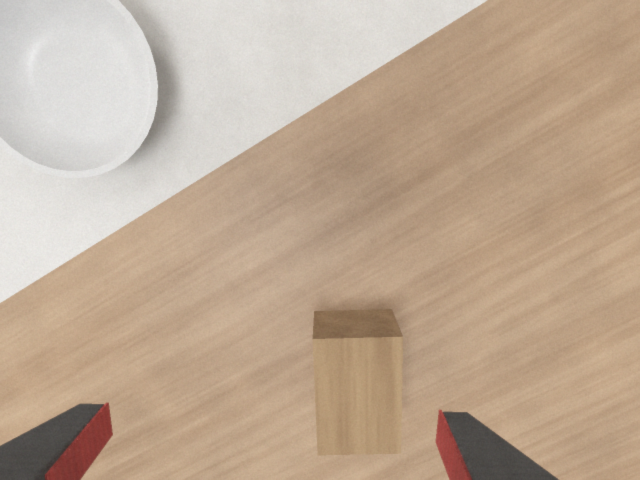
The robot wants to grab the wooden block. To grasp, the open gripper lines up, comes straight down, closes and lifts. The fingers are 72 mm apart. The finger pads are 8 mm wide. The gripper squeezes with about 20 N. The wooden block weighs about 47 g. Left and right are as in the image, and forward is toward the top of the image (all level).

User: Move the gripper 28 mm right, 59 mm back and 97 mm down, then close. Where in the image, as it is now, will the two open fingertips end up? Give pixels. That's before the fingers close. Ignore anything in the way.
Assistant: (284, 386) and (429, 389)

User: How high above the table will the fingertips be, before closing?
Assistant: 20 mm

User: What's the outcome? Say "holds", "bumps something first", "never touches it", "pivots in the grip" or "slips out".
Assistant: holds

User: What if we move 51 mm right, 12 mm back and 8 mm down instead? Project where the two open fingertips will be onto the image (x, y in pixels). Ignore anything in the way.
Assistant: (339, 440) and (631, 447)

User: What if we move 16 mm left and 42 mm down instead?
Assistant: (130, 329) and (350, 334)

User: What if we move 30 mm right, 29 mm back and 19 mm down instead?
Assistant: (264, 462) and (517, 467)

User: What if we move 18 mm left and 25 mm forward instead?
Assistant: (9, 311) and (358, 318)

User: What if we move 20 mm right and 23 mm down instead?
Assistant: (225, 362) and (485, 368)
